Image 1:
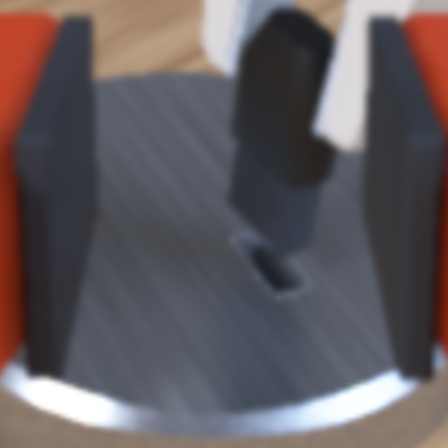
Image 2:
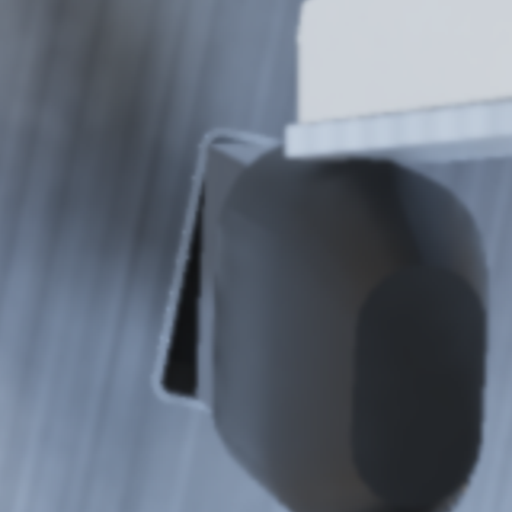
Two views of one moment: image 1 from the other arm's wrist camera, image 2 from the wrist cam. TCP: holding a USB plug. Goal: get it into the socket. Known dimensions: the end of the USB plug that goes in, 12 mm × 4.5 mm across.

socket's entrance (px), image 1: x=270, y=262
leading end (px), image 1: x=267, y=225
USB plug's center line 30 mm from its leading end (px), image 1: x=302, y=28
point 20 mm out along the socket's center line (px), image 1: x=282, y=130
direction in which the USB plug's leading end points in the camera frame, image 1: [-0.12, 0.77, 0.63]
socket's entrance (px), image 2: x=235, y=273
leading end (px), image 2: x=248, y=274
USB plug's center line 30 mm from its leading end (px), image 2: x=418, y=386
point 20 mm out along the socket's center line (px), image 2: x=344, y=289
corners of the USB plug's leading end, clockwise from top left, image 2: x=205, y=143, x=301, y=145, x=291, y=402, x=195, y=402
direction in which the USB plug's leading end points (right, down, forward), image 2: [-0.27, -0.15, 0.95]
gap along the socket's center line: 6.0 mm
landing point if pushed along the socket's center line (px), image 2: x=218, y=269
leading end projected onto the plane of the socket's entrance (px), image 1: x=264, y=263
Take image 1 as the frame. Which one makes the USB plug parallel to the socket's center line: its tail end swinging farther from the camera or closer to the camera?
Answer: farther
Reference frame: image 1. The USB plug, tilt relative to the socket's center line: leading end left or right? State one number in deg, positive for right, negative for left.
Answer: -3
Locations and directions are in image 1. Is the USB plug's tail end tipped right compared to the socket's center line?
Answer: yes
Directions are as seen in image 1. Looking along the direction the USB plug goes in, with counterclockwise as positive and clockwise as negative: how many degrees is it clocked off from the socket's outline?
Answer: 11°
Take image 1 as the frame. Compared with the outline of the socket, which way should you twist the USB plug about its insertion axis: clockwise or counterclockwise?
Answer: Twist it clockwise.
